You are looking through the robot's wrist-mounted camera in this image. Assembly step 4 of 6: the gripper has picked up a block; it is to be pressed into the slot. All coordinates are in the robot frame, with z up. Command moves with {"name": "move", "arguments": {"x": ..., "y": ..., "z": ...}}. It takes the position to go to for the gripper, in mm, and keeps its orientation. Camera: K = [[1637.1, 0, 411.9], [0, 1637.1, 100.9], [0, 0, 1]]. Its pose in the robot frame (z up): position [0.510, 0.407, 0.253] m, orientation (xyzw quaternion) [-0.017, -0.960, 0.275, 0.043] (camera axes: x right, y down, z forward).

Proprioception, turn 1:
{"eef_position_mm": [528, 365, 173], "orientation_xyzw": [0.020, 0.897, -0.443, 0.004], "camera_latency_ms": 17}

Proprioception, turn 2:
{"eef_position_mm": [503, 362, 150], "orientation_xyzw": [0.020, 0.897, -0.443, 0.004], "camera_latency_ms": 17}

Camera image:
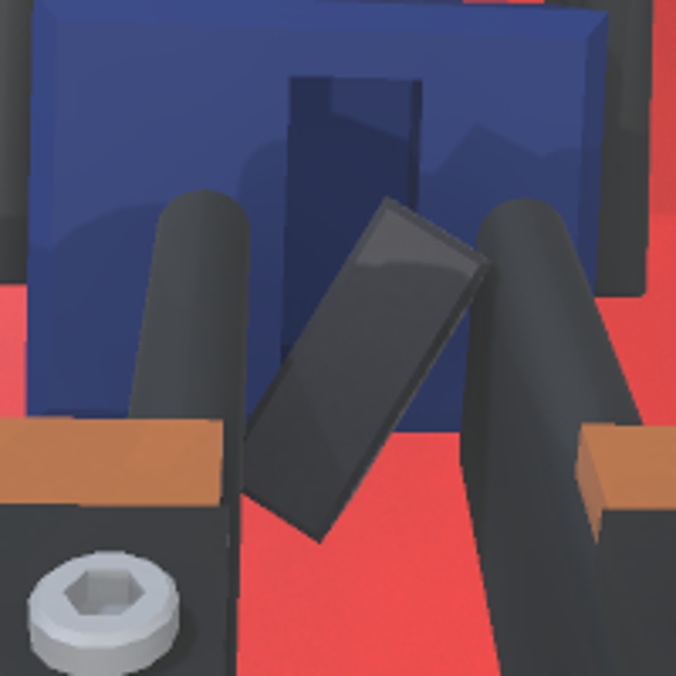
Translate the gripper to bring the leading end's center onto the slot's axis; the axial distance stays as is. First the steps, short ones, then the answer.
Now at [503, 362, 150]
Move by [2, -7, 5]
x: 503 + 2 = 505
y: 362 - 7 = 355
z: 150 + 5 = 155
=> {"name": "move", "arguments": {"x": 505, "y": 355, "z": 155}}

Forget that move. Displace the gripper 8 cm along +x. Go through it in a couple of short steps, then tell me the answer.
Now at [503, 362, 150]
Move by [80, 0, 0]
x: 503 + 80 = 583
y: 362 + 0 = 362
z: 150 + 0 = 150
=> {"name": "move", "arguments": {"x": 583, "y": 362, "z": 150}}
